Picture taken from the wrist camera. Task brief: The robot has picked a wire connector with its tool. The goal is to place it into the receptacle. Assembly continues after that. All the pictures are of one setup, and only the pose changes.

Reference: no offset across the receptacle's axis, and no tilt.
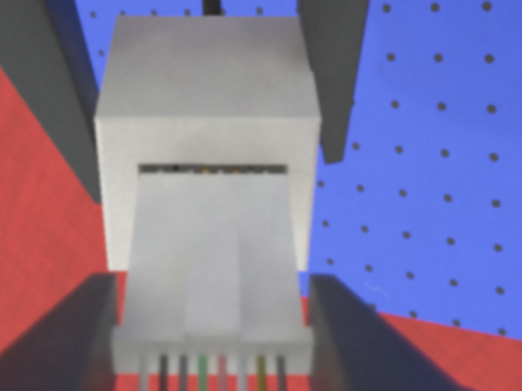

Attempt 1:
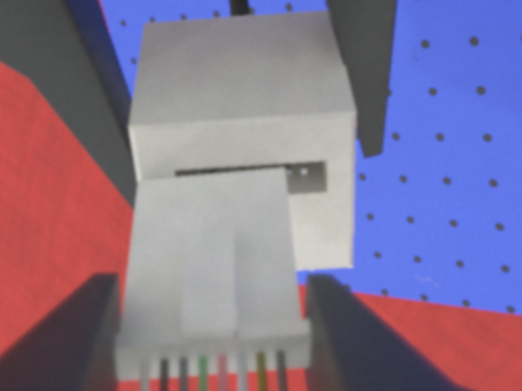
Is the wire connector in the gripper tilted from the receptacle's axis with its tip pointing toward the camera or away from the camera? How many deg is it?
0°

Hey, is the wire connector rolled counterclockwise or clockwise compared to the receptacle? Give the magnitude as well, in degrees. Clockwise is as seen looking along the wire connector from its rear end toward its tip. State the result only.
2° counterclockwise

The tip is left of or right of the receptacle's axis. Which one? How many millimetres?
5 mm left

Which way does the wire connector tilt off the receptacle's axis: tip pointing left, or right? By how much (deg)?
0°
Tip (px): (213, 186)
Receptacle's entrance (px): (251, 181)

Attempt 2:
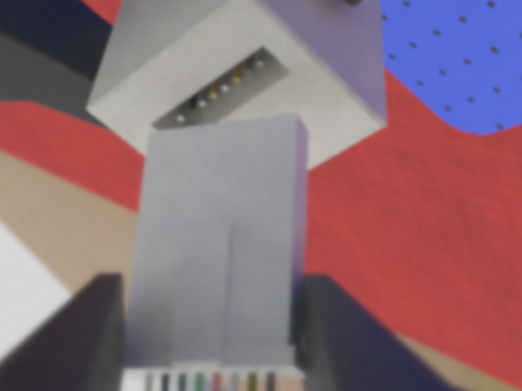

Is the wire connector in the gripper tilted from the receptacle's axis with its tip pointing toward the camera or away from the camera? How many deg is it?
20° toward

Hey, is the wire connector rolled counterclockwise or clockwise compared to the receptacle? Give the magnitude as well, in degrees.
23° clockwise

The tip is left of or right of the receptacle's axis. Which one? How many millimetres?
2 mm right

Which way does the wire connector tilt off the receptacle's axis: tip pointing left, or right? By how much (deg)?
4° left
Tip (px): (227, 130)
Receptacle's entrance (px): (218, 99)
